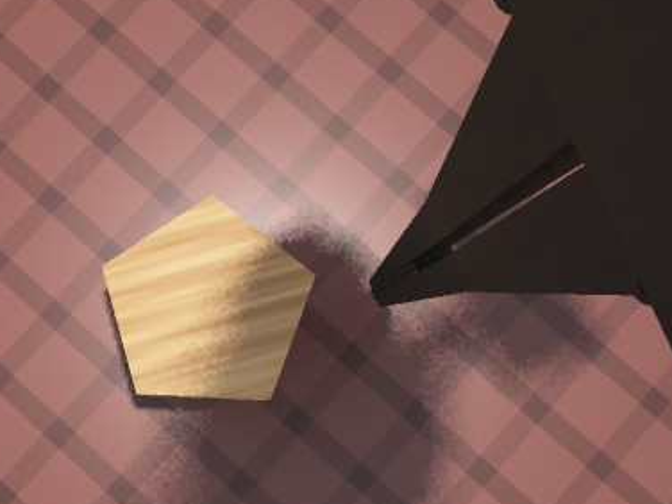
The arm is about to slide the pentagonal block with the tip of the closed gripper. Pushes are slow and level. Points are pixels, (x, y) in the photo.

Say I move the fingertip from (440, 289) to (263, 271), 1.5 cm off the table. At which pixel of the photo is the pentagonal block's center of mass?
(207, 311)

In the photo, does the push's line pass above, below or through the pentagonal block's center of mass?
Above it

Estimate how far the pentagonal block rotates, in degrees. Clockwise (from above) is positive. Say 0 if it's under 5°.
-14
